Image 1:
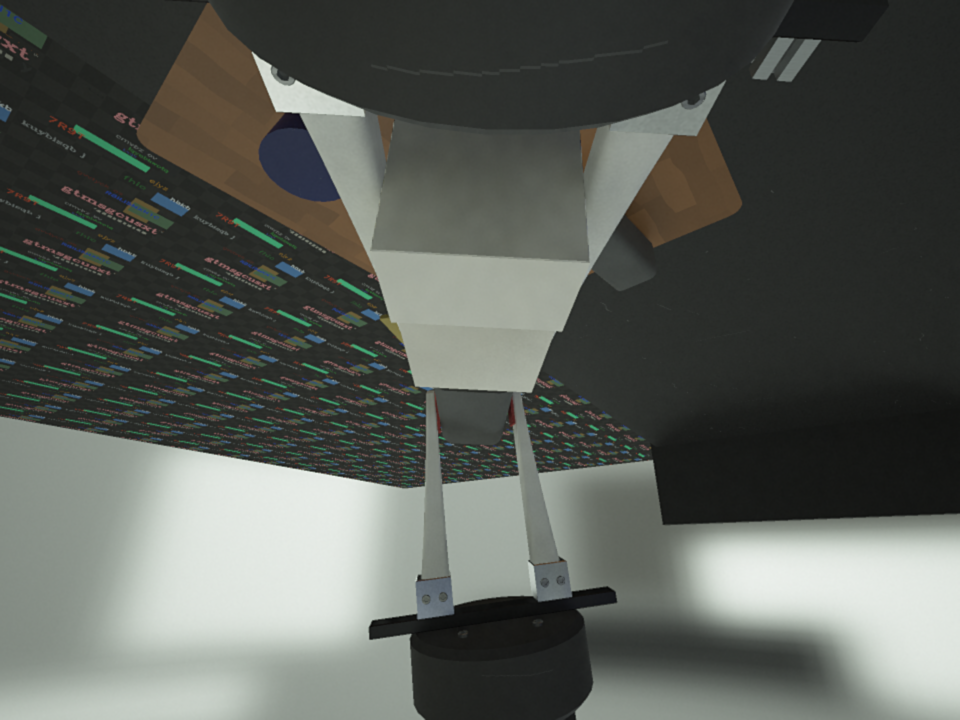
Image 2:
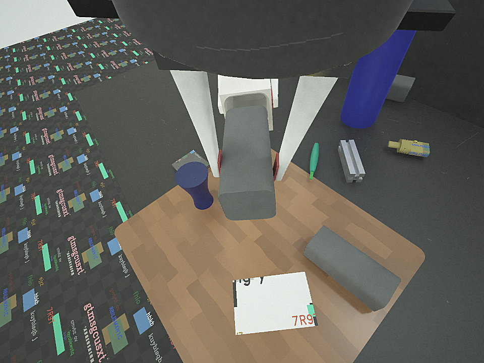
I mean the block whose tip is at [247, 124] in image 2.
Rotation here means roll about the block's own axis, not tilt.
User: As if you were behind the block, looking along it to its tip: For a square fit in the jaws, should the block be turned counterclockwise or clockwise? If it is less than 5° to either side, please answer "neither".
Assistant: Clockwise
